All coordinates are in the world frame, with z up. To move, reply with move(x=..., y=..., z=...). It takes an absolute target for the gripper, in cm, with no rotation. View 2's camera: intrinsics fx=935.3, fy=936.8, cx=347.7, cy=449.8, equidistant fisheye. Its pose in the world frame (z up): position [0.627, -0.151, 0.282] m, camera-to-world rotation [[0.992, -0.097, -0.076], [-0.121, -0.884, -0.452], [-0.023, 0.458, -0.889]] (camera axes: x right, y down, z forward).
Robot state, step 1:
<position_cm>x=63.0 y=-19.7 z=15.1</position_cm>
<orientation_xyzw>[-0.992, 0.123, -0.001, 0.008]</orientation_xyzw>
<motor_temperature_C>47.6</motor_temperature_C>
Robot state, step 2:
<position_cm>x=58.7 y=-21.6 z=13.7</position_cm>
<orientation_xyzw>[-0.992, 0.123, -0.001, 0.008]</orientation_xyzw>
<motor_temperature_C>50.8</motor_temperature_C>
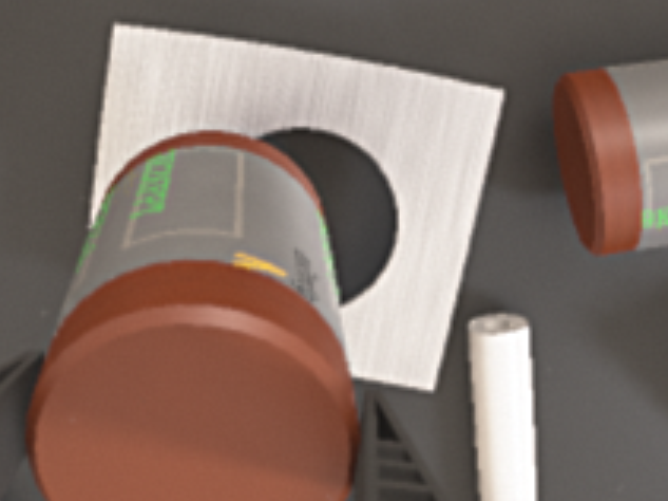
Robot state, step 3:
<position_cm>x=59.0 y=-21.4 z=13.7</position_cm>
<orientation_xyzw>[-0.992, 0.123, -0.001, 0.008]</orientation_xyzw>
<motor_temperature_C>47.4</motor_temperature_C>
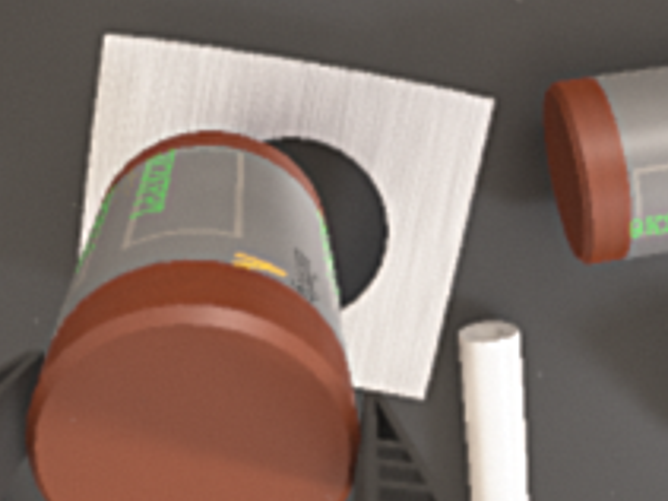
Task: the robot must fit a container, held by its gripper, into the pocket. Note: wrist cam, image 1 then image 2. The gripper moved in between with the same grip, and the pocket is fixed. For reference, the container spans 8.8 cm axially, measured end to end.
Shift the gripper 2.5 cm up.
move(x=59.0, y=-21.4, z=16.2)
